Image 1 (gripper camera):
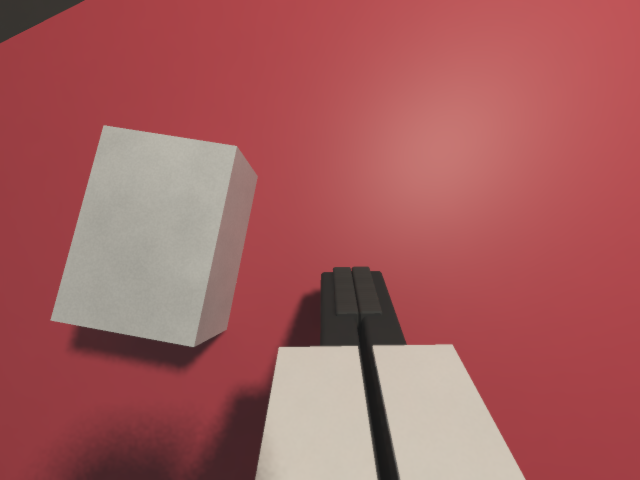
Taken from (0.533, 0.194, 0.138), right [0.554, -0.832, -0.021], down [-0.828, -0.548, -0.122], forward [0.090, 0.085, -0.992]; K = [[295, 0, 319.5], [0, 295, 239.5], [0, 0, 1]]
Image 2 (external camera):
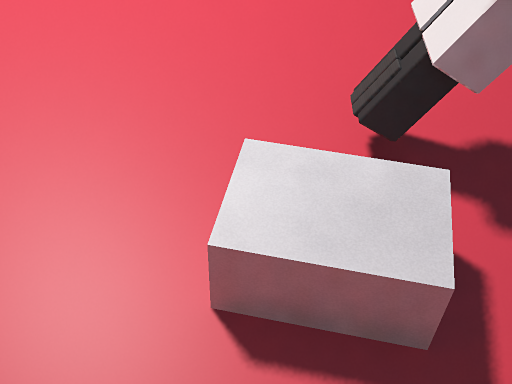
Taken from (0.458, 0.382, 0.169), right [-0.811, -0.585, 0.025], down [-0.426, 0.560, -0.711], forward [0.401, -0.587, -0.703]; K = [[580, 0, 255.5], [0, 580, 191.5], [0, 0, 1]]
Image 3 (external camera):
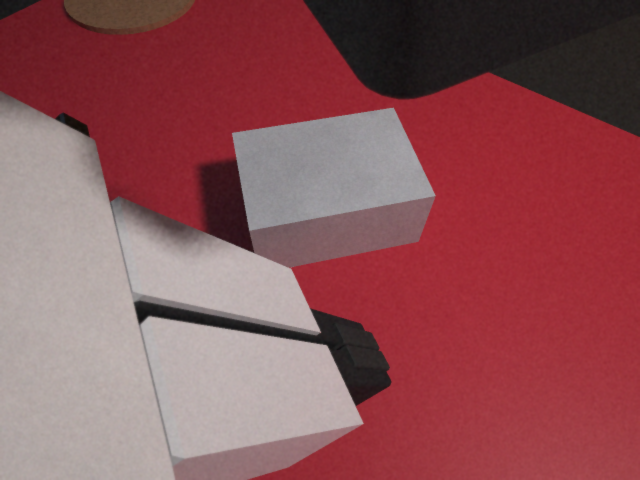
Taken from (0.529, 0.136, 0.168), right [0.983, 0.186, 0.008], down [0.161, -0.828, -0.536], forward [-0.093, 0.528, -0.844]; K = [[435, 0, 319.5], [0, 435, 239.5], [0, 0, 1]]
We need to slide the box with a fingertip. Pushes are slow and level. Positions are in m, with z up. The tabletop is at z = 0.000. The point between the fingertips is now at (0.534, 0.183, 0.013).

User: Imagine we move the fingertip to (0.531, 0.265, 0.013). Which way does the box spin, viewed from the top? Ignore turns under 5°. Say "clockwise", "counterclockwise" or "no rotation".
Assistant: counterclockwise

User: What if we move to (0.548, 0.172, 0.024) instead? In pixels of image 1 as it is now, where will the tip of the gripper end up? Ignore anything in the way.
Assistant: (398, 276)
